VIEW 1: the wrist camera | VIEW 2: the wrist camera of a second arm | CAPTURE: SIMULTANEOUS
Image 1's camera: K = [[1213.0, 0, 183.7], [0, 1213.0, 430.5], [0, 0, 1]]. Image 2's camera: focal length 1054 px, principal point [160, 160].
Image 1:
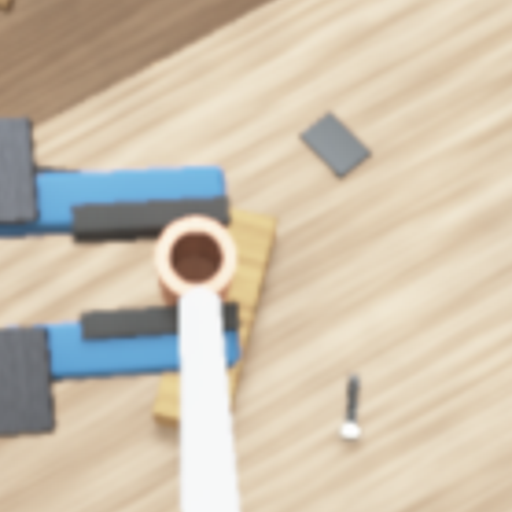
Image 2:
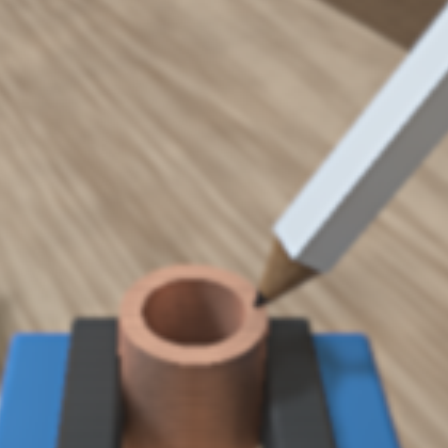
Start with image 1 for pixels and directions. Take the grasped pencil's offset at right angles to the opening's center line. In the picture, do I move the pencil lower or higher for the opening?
Move it higher in the picture.
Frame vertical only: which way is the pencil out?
Toward the bottom
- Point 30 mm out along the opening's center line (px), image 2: [198, 76]
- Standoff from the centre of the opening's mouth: 0.7 mm
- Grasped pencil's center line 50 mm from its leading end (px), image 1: [204, 385]
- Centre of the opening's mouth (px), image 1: [196, 257]
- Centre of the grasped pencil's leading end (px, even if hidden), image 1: [199, 290]
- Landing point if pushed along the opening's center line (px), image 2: [255, 311]
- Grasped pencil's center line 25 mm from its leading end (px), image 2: [387, 145]
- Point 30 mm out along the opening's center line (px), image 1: [197, 224]
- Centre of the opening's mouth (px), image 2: [193, 311]
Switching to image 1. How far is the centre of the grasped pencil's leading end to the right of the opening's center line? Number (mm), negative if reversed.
0.6
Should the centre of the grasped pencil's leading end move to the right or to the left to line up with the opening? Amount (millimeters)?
Left, 0.6 mm
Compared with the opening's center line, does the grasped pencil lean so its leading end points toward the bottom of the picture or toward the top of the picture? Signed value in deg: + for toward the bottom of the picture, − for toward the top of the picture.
-29
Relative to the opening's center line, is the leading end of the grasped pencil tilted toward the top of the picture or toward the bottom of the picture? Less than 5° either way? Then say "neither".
Up
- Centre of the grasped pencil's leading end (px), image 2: [256, 306]
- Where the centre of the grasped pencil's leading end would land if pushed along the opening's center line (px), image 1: [199, 290]
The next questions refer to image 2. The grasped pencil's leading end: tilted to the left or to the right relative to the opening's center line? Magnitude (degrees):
Left, 29°
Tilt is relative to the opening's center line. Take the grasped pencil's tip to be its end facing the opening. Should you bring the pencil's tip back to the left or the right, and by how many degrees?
The right, 29°
